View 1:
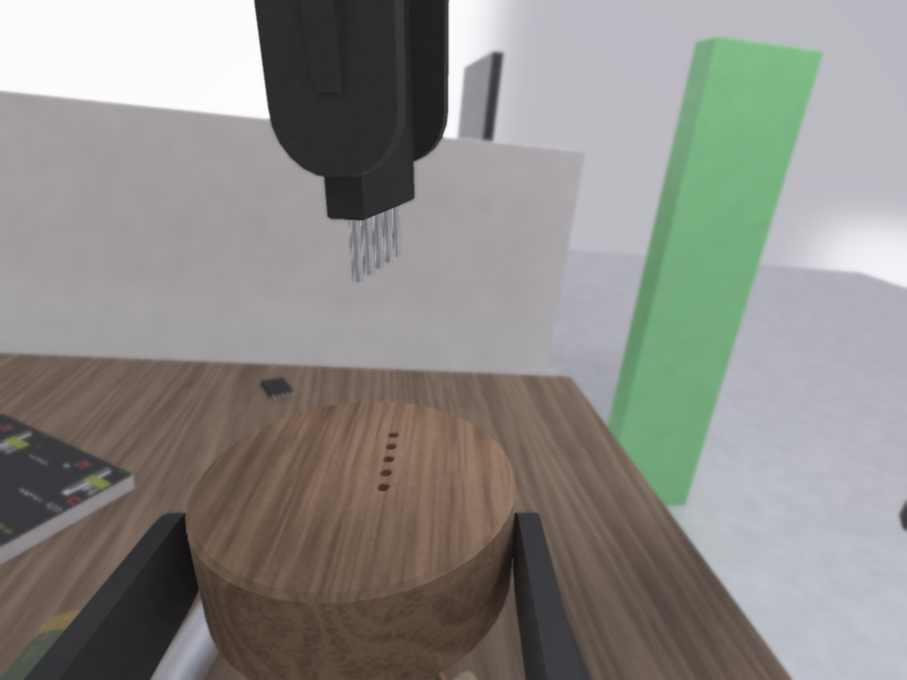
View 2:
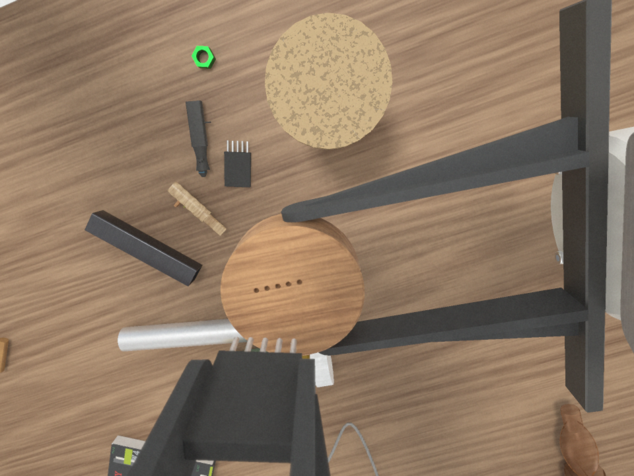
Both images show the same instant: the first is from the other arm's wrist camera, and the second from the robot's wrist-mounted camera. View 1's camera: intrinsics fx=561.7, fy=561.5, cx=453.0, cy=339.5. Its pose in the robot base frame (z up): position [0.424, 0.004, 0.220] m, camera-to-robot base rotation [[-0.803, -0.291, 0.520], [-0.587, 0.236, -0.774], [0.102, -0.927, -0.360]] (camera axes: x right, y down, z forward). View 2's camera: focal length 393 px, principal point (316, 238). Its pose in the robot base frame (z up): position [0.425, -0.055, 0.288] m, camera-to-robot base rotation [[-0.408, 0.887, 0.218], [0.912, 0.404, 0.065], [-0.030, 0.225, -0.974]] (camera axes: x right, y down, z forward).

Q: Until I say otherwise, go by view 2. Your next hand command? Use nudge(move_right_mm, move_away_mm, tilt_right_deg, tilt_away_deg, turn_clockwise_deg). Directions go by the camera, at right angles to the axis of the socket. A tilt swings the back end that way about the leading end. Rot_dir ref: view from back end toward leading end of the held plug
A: nudge(0.1, 0.0, 0, 0, -14)
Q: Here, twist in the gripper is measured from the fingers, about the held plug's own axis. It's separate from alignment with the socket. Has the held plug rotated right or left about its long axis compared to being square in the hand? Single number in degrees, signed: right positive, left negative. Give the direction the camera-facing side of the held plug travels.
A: +2.9
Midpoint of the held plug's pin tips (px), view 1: (379, 267)
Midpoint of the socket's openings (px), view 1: (388, 458)
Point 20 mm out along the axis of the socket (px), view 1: (382, 335)
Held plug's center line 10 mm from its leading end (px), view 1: (374, 189)
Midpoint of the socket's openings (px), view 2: (277, 286)
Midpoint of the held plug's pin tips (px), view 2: (265, 340)
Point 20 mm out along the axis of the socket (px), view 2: (270, 319)
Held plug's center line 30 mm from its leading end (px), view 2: (242, 440)
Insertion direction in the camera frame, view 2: [0.01, -0.32, 0.95]
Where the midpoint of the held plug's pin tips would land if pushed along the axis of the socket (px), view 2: (277, 286)
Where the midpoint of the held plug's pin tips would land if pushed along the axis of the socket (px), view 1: (388, 458)
